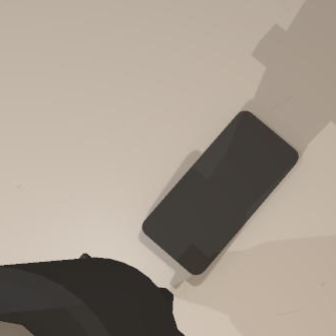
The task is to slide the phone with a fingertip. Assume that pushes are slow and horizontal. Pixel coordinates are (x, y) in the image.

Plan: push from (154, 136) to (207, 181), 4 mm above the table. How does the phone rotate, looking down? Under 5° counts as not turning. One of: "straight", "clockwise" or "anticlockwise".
straight
